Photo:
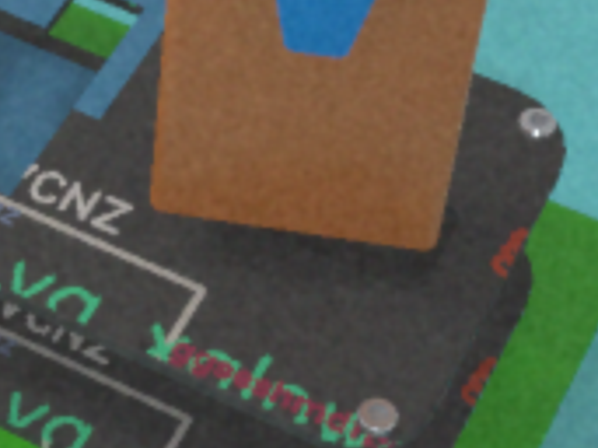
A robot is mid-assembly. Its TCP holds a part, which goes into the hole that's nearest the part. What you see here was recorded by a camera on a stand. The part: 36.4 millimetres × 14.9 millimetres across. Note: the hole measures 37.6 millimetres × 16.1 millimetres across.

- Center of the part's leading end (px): [296, 187]
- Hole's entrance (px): [309, 197]
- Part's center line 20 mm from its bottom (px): [311, 83]
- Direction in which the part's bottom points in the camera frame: [-0.01, 0.71, 0.70]
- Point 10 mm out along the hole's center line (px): [317, 148]
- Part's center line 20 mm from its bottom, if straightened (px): [311, 83]
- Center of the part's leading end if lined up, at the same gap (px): [316, 150]
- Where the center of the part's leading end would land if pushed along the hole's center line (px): [290, 234]

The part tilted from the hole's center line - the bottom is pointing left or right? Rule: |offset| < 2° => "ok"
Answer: ok

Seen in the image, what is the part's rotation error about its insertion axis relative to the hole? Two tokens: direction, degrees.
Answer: anticlockwise 19

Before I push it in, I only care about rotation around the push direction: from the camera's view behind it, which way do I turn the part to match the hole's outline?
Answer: Clockwise

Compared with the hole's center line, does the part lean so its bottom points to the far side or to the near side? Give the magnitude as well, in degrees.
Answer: 0°

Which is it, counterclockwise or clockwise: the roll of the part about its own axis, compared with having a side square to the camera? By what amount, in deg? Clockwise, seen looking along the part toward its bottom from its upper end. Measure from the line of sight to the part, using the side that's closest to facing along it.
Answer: Counterclockwise, 1°

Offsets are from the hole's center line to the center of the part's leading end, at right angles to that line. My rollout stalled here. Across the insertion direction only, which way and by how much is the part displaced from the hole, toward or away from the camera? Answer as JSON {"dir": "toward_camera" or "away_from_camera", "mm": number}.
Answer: {"dir": "toward_camera", "mm": 6.6}
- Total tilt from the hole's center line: 0°
